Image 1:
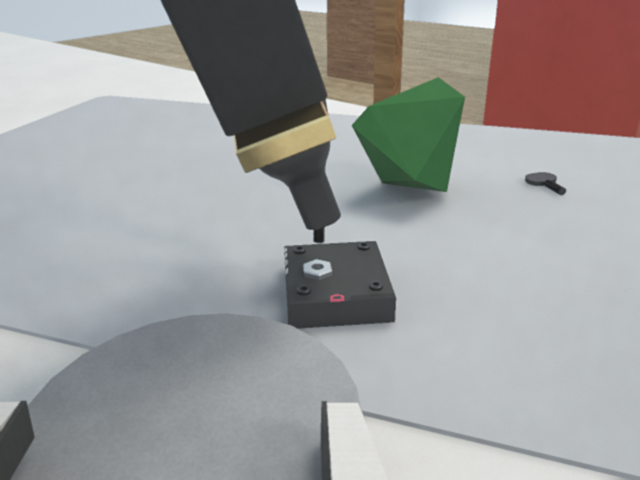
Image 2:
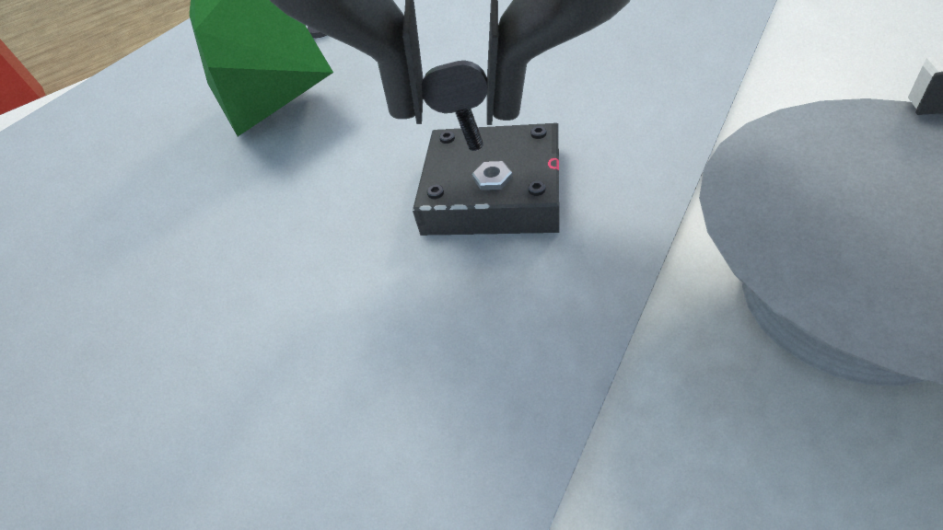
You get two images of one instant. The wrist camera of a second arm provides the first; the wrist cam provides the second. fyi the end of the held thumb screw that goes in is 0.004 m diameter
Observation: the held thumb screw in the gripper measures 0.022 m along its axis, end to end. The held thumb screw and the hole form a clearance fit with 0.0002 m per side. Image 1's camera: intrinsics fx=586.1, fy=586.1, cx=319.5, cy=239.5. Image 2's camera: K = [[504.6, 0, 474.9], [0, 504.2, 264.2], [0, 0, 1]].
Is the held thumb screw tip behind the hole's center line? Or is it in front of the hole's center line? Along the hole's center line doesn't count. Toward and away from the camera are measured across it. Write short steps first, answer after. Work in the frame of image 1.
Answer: Image 1: tip at (318, 241), hole at (317, 266)
Image 2: tip at (476, 146), hole at (491, 171)
Let g be the gap along the axis, d the offset away from image 1's camera, and s the offset to the right in image 1
s ≈ 0.6 mm
In image 1 it looks 8.2 mm out along the axis: 0.86 g + 0.51 d = 8.2
In image 2 it looks -2.9 mm across the axis (right is positive): -0.97 d + 0.24 s = -2.9
Solving: g = 7.7 mm, d = 3.1 mm
Answer: behind
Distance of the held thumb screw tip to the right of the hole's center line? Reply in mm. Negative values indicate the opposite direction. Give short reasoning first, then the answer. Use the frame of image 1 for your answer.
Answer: Tip at (318, 241), hole at (317, 266)
Gap along the axis ≈ 7.7 mm
Pushed straight in, it lands at (319, 261)
Its miss has a component of 1.8 px to the right
Scale that way ≈ 2.99 px/mm
Offset = 1.8 / 2.99 = 0.6 mm
Answer: 0.6
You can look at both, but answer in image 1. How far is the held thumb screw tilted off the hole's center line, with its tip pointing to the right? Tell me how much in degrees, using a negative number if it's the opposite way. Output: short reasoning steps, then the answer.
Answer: Tip at (318, 241)
10 mm back along its center line: (319, 212)
If it were straight, that would be at (318, 214)
The difference has a component of 0.9 px to the right
At about 3.09 px/mm, that's 0.9 / 3.09 = 0.3 mm
Its back end leans asin(0.3 / 10) = 2° that way, so its tip points to the left
Answer: -2
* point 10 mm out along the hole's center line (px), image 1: (317, 240)
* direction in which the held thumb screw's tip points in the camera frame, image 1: [-0.01, 0.95, 0.31]
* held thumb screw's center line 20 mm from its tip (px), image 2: (449, 73)
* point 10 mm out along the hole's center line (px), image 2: (487, 140)
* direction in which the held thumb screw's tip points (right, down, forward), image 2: [0.30, 0.65, 0.70]
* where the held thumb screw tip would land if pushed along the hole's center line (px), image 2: (480, 170)
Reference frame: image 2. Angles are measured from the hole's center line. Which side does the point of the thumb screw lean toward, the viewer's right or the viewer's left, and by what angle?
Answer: The viewer's right, 9°
